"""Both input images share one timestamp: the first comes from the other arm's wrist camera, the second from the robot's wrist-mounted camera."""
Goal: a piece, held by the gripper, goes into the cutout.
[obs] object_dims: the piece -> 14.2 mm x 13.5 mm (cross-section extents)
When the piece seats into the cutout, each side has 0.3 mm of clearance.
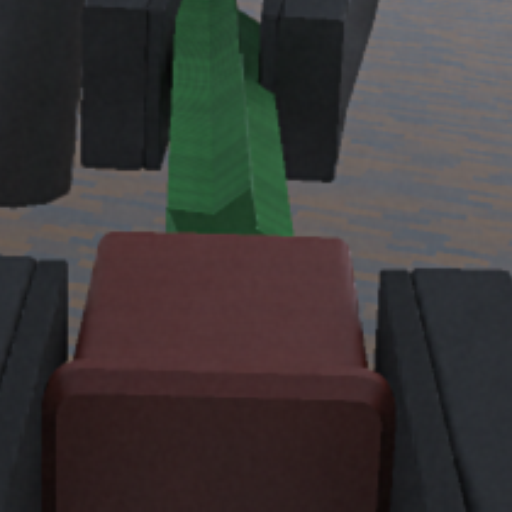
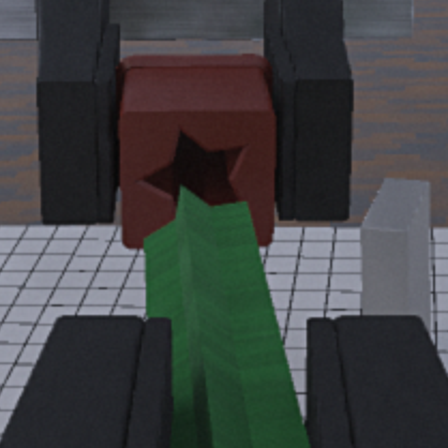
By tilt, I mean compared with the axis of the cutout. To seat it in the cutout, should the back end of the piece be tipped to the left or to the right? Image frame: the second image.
left
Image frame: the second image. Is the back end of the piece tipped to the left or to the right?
right
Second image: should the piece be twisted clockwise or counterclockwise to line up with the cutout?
clockwise
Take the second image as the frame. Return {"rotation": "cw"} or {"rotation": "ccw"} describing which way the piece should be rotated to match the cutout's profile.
{"rotation": "cw"}
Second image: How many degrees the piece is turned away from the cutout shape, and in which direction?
2° counterclockwise
